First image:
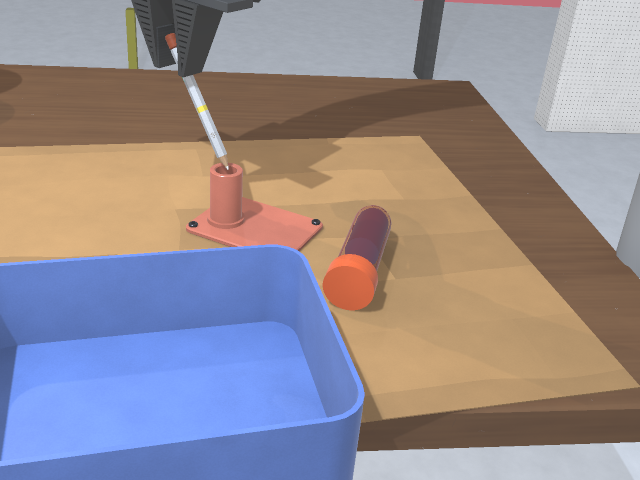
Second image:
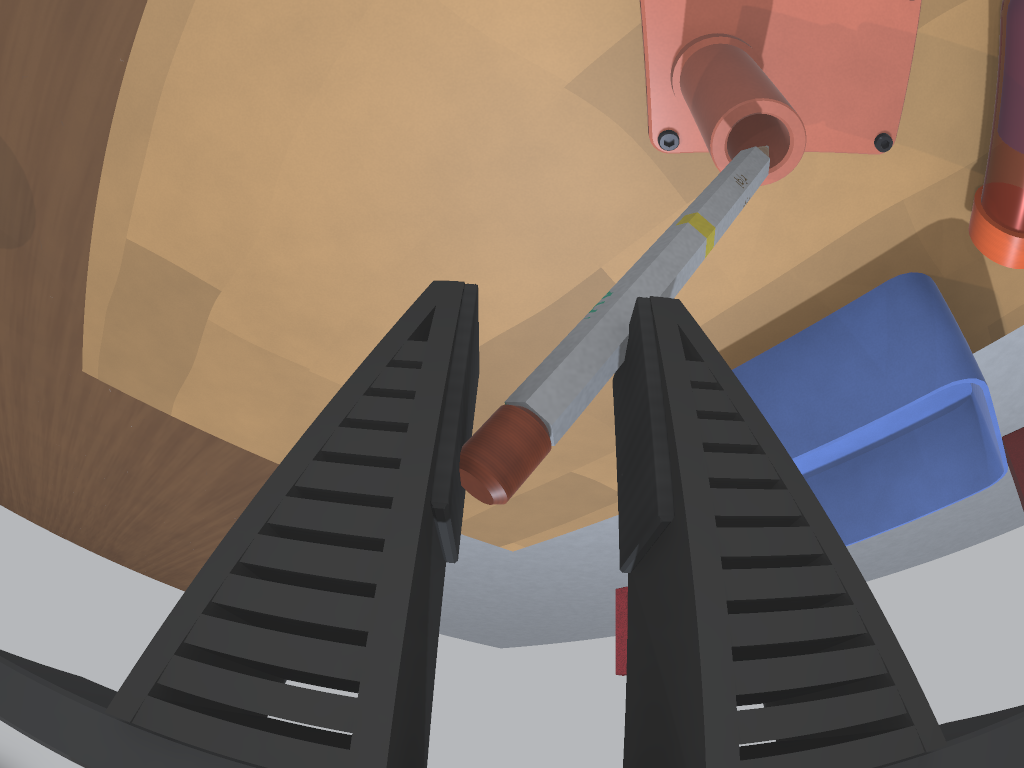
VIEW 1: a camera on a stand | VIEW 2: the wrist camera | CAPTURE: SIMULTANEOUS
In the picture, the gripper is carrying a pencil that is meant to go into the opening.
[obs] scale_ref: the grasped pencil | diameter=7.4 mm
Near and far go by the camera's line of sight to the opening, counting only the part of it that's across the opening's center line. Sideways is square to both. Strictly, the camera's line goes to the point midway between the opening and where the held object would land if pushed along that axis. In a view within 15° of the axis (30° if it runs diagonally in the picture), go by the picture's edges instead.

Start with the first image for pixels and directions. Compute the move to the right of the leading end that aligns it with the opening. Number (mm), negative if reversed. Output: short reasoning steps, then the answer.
Leading end at [228, 169], opening at [226, 169]
Gap along the axis ≈ 0.4 mm
Pushed straight in, it lands at [228, 170]
Its miss has a component of 1.8 px to the right
Scale that way ≈ 1.47 px/mm
Offset = 1.8 / 1.47 = 1.2 mm
Answer: -1.2
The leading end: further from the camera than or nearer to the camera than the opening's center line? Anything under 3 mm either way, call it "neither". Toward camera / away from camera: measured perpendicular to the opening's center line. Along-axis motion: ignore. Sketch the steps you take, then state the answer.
The first image: leading end at [228, 169], opening at [226, 169]
The second image: leading end at [767, 147], opening at [759, 145]
Let g be the gap along the axis, d the offset away from the first image's camera, and s the offset to the right in the first image
s ≈ 1.3 mm
In the first image it looks -0.2 mm out along the axis: 0.9 g + 0.44 d = -0.2
In the second image it looks 1.2 mm out along the axis: 0.55 g - 0.83 d = 1.2
Solving: g = 0.4 mm, d = -1.2 mm
Answer: neither
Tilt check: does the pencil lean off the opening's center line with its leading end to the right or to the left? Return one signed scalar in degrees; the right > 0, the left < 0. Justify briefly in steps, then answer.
Leading end at [228, 169]
50 mm back along its center line: [198, 101]
If it were straight, that would be at [229, 100]
The difference has a component of 31.4 px to the left
At about 1.53 px/mm, that's 31.4 / 1.53 = 20.5 mm
Its rear end leans asin(20.5 / 50) = 24° that way, so its leading end points to the right
Answer: +24
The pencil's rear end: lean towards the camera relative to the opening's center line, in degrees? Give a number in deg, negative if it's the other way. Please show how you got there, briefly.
If it were straight, the pencil would be seen about 64° from end-on
It's seen about 89° from end-on
Its rear end leans 89 - 64 = 25° further from the camera, so its leading end points nearer to the camera
Answer: -25
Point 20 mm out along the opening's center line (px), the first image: [226, 142]
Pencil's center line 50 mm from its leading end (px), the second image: [676, 254]
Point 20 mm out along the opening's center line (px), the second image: [788, 196]
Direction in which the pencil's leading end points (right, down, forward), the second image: [0.61, -0.63, 0.48]
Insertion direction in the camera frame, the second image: [0.06, -0.80, 0.59]
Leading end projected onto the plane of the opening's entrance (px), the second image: [766, 146]
